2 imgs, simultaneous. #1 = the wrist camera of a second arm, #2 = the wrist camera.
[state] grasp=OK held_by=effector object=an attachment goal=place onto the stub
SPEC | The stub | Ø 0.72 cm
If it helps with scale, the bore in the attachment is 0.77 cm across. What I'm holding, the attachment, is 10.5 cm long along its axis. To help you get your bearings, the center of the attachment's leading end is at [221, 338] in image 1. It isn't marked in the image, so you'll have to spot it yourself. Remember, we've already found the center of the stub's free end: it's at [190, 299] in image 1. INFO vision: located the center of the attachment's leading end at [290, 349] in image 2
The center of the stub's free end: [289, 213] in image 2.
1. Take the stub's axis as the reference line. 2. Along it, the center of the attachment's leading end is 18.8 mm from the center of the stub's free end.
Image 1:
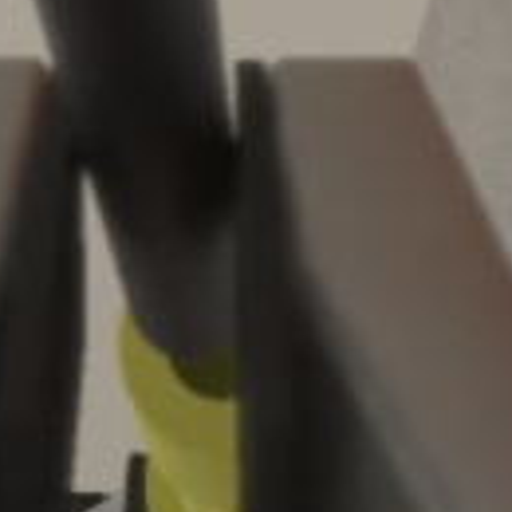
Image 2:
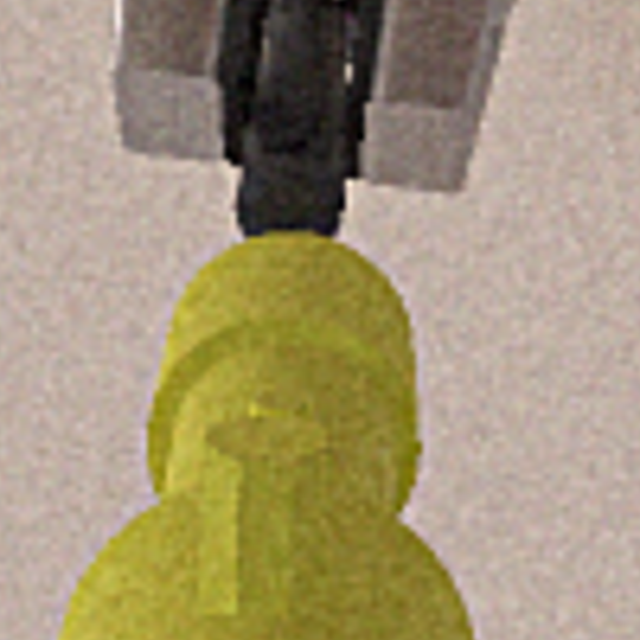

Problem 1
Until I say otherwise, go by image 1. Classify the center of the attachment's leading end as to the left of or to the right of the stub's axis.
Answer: Right
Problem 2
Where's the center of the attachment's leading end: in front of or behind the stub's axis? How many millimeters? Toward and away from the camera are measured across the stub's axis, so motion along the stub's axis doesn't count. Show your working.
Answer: Image 1: leading end at [221, 338], stub at [190, 299]
Image 2: leading end at [290, 349], stub at [289, 213]
Let g be the gap along the axis, d the offset away from image 1's camera, and s the offset to the right in image 1
s ≈ 1.4 mm
In image 1 it looks 2.8 mm out along the axis: 0.29 g - 0.96 d + 0.02 s = 2.8
In image 2 it looks 7.9 mm out along the axis: 0.27 g + 0.94 d + 0.21 s = 7.9
Solving: g = 18.6 mm, d = 2.7 mm
=> Behind, 2.7 mm
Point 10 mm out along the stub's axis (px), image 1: [200, 348]
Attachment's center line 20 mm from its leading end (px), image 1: [234, 413]
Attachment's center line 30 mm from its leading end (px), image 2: [276, 551]
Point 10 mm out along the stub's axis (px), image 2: [285, 256]
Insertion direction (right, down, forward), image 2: [-0.01, -0.21, 0.98]
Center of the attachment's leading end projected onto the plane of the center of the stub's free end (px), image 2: [297, 258]
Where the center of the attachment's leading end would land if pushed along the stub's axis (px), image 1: [205, 246]
